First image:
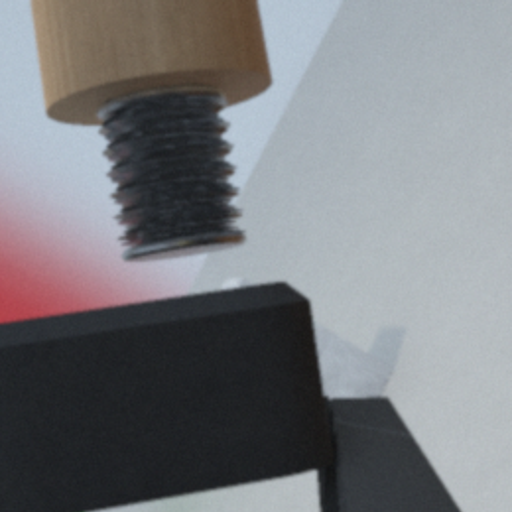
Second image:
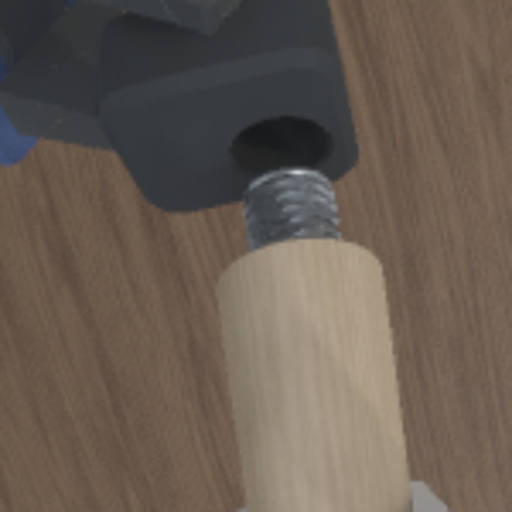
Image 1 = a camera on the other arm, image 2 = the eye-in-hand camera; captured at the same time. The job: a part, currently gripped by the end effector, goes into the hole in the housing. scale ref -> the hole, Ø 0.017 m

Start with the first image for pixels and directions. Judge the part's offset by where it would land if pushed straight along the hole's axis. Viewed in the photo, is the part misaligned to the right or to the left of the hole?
Right

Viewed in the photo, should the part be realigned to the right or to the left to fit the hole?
Left
